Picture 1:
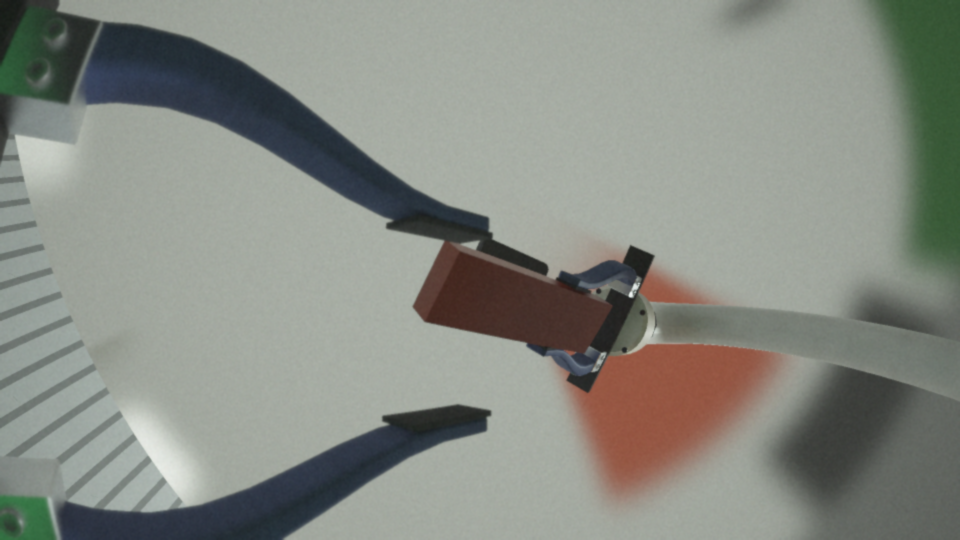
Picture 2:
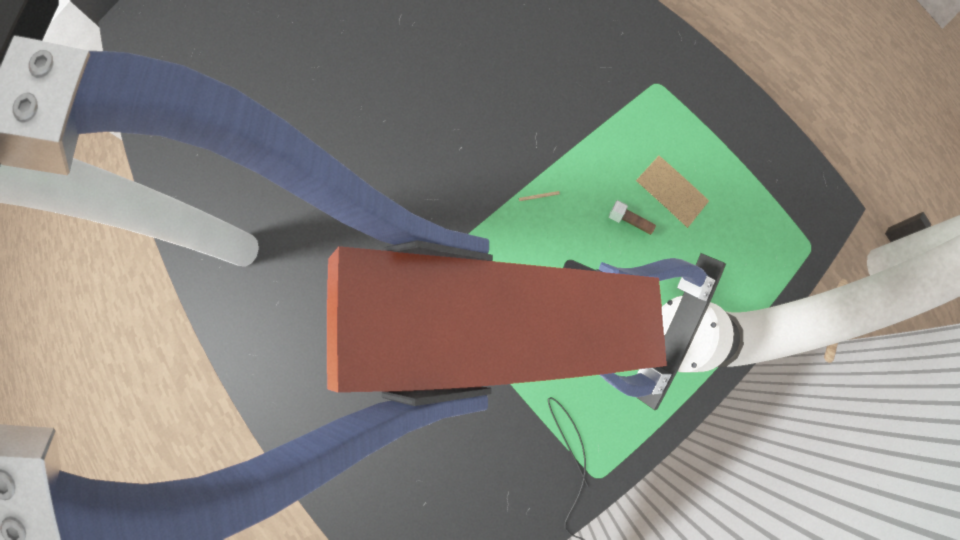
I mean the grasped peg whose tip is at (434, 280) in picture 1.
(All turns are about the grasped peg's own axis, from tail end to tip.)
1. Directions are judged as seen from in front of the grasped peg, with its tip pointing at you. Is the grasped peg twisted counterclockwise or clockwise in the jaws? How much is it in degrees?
6° clockwise

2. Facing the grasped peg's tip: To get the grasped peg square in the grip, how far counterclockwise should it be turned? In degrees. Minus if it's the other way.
6

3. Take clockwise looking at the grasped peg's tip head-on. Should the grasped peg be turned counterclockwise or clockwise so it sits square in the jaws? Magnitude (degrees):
6° counterclockwise
